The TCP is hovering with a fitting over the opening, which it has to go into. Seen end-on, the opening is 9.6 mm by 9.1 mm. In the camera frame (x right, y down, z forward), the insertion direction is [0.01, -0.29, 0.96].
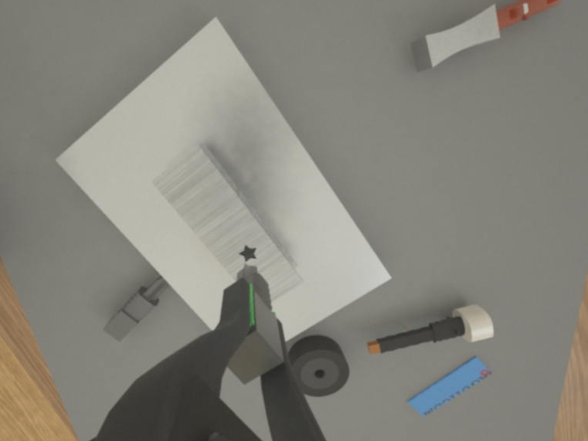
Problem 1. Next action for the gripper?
Shift the fitting 1.4 mm to the far side. Then push it straight in.
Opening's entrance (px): [248, 253]
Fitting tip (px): [248, 268]
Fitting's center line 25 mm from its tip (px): [248, 301]
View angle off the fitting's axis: 27°
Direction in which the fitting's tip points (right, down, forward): [0.01, -0.29, 0.96]
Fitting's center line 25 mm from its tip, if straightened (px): [248, 301]
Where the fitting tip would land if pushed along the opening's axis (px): [247, 250]
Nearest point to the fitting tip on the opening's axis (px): [249, 271]
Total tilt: 0°
